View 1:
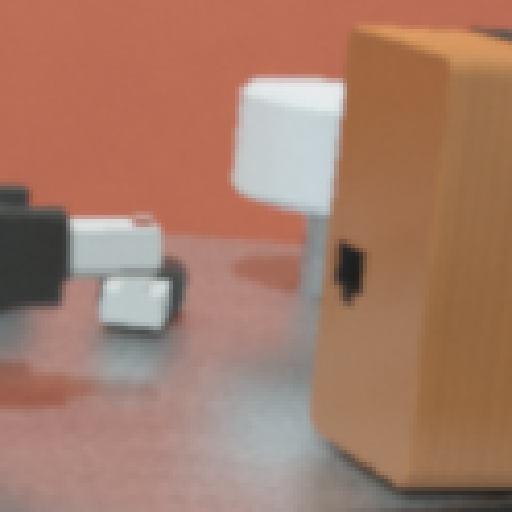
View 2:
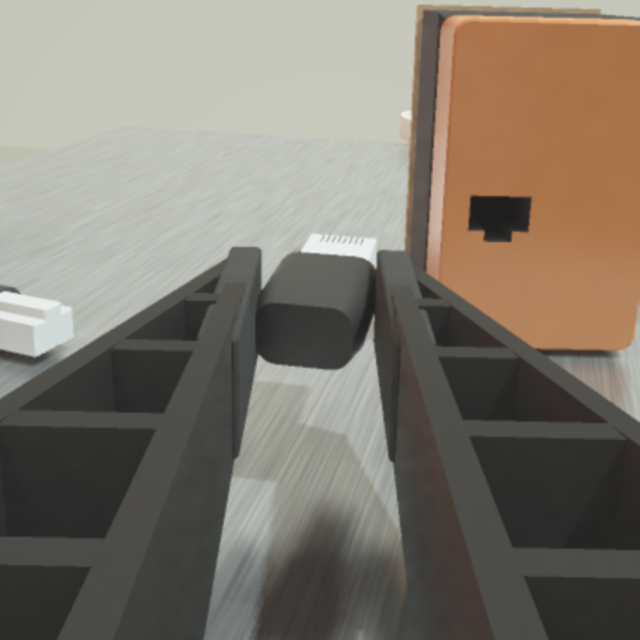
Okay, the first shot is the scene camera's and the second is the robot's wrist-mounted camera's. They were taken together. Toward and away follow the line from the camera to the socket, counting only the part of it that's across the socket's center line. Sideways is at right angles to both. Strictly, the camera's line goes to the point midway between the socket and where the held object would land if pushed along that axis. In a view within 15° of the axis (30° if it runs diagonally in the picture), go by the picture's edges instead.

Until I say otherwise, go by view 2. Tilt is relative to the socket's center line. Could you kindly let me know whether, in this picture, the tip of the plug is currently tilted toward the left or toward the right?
The tip is tilted toward the right.
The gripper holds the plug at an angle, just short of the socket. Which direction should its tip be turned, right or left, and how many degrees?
Left, 11 degrees
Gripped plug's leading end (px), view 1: (155, 243)
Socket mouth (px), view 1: (349, 268)
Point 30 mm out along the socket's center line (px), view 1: (174, 262)
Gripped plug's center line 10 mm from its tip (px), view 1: (96, 243)
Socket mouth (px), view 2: (499, 213)
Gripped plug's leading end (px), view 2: (343, 253)
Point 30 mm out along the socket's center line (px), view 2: (532, 255)
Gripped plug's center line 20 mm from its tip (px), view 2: (322, 297)
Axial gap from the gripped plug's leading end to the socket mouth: 22 mm
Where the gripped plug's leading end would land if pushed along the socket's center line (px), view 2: (342, 222)
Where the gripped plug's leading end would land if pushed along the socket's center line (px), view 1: (279, 247)
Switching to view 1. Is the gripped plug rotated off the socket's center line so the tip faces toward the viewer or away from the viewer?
Toward
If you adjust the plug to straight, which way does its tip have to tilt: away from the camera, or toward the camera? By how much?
Away from the camera, 11 degrees
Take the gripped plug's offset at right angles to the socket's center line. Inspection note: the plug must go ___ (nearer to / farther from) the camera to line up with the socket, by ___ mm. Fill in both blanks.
Nearer to, 32 mm
